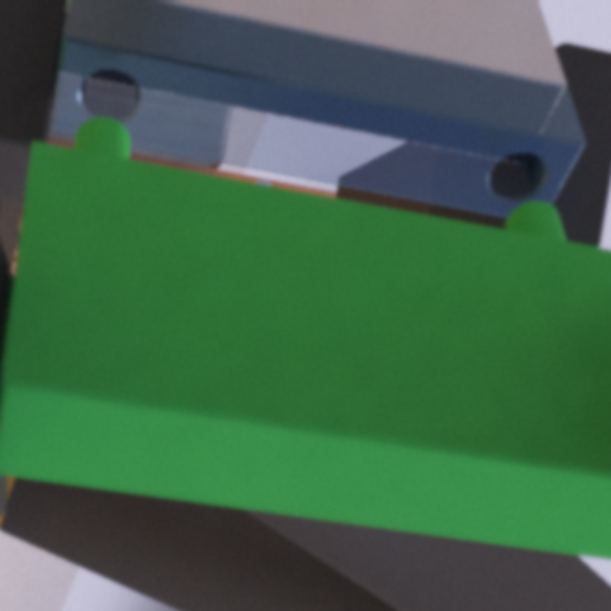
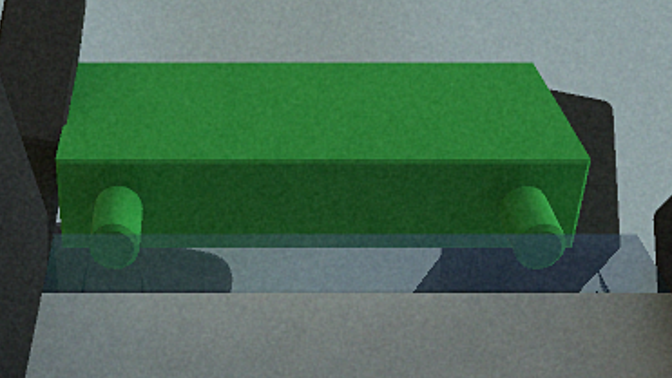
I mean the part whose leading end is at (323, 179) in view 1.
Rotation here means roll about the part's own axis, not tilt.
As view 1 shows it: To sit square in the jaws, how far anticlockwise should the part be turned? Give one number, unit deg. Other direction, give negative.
11.6
